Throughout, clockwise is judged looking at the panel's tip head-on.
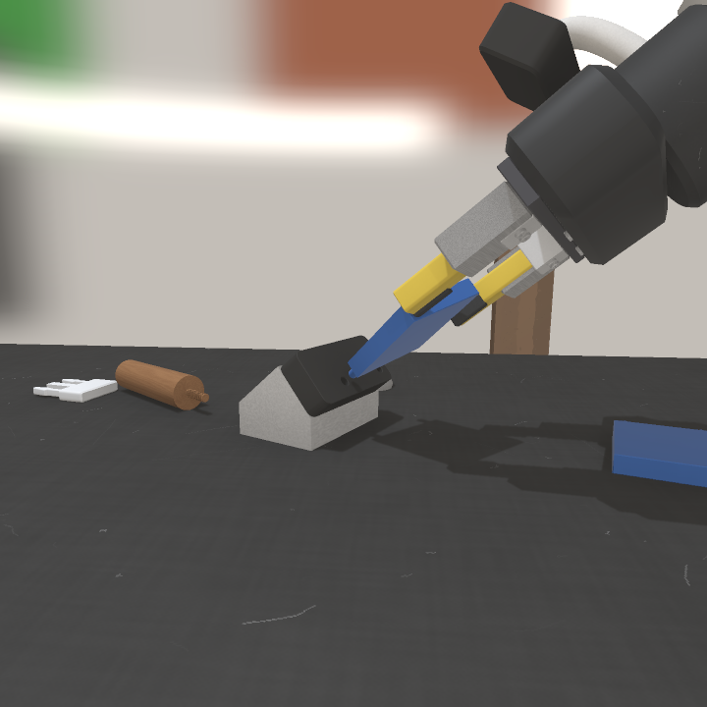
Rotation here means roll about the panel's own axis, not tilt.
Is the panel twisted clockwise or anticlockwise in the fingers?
Clockwise

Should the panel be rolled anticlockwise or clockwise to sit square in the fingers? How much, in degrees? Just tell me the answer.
Anticlockwise, 7.7 deg
